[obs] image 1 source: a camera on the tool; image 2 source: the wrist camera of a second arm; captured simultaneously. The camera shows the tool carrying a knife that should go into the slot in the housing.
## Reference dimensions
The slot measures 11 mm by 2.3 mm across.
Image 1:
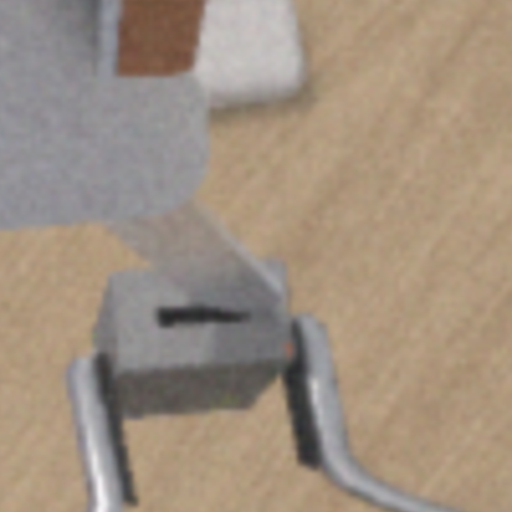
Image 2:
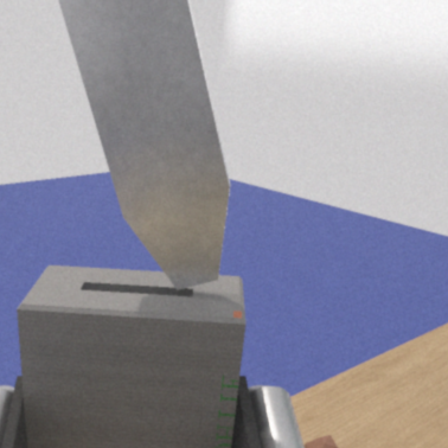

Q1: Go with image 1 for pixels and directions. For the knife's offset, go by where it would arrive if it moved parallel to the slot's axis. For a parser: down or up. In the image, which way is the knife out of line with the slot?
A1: up
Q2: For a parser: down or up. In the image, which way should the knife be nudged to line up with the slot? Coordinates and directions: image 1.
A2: down
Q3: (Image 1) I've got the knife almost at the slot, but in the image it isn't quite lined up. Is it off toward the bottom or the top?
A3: top
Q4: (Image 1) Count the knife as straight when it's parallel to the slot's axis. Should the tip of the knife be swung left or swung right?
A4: It should be swung left.
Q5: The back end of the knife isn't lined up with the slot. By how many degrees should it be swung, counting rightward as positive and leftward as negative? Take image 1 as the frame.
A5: +19°
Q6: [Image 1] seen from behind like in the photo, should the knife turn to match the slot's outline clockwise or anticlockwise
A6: anticlockwise
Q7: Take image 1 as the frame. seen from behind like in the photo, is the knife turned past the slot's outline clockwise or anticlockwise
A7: clockwise
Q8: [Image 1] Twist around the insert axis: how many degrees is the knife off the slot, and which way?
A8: 3°, clockwise
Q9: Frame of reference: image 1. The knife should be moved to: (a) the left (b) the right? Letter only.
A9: a
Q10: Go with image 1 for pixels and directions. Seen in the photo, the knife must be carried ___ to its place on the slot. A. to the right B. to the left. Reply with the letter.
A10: B
